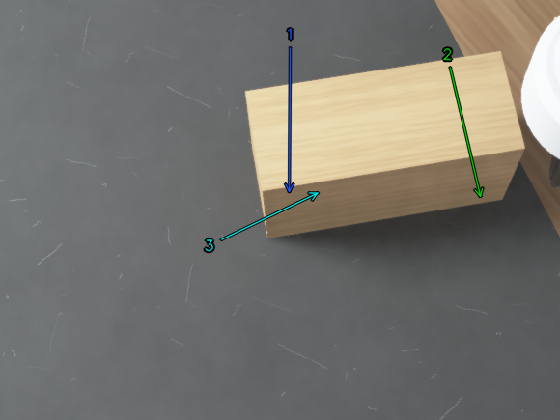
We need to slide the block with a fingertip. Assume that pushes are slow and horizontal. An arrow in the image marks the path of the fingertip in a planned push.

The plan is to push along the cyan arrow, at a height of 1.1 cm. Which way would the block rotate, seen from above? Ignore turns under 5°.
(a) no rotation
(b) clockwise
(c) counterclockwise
a
